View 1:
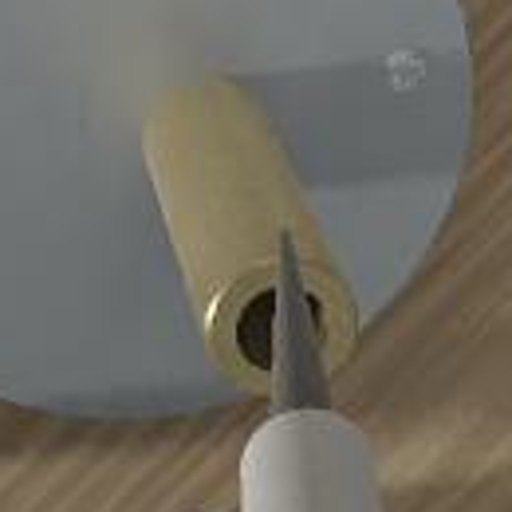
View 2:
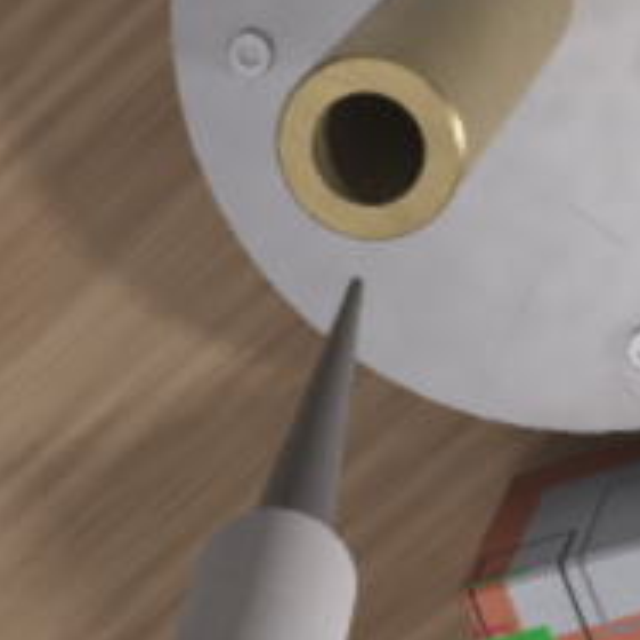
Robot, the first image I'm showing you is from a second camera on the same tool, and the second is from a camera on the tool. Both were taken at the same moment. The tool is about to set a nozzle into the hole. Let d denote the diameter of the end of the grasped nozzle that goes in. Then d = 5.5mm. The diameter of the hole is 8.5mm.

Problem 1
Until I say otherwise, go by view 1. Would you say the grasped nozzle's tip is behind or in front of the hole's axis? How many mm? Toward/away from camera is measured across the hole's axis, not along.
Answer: 9.2 mm in front

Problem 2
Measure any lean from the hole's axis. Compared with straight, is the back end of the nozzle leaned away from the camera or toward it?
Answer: Toward the camera

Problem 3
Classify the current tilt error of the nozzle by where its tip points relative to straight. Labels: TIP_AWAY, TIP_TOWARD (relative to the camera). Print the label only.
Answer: TIP_AWAY

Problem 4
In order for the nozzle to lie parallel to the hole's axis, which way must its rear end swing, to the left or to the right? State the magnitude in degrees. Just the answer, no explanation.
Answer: 6° right

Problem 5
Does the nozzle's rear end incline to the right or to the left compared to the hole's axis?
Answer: Left

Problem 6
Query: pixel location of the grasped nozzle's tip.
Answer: (284, 235)

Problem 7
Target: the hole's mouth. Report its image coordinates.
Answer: (282, 329)

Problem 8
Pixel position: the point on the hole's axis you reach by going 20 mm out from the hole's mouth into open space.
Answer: (322, 430)

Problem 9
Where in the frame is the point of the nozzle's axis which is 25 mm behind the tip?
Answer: (295, 345)

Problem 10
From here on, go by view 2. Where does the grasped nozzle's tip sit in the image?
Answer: (357, 283)

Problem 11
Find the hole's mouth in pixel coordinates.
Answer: (368, 149)

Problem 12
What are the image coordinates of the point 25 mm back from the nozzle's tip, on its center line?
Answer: (319, 423)

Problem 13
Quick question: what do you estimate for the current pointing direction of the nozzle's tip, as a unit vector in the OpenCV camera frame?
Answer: [0.14, -0.41, 0.90]

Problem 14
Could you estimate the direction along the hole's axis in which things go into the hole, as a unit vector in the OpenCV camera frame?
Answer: [0.27, -0.36, 0.89]

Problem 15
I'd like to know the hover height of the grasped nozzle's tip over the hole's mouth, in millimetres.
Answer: 1.3

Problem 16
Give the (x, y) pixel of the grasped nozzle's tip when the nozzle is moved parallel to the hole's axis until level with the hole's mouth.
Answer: (361, 278)

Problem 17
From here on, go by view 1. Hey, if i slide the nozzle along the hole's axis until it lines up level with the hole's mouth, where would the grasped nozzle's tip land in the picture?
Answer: (282, 229)
